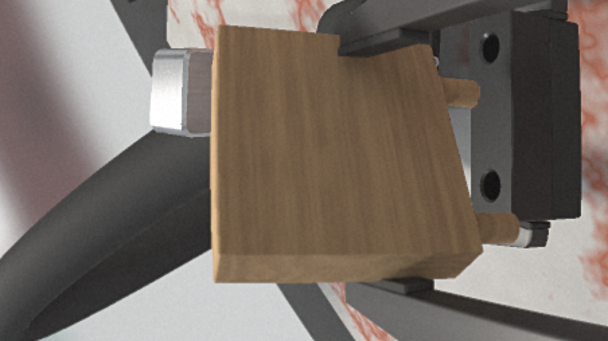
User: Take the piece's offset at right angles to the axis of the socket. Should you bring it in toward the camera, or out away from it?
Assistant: Out away from it
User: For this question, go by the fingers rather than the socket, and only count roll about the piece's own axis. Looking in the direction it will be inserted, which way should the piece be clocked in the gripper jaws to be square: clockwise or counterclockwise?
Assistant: Clockwise
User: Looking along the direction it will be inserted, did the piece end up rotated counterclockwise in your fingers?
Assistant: Yes
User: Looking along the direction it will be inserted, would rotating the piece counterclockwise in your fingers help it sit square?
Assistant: No
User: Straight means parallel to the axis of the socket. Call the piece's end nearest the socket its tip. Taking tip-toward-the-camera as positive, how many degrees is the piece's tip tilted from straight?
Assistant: 8 degrees
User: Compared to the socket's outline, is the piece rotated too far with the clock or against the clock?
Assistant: against
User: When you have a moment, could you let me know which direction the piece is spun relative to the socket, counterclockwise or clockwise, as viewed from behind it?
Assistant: Counterclockwise
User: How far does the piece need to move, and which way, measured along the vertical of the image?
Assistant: 9.5 mm toward the top
